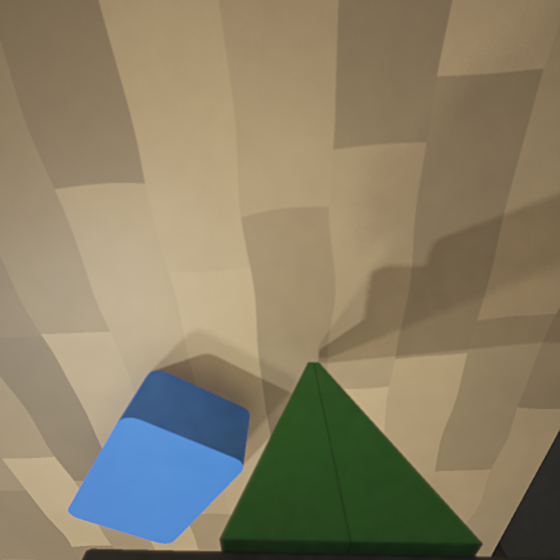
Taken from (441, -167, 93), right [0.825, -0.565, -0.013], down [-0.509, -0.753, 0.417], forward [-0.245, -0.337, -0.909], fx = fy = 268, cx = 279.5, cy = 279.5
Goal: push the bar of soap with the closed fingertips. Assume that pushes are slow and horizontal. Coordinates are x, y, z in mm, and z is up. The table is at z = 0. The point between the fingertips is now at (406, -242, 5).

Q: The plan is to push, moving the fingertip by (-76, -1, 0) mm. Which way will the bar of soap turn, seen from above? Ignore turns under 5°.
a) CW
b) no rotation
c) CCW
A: b
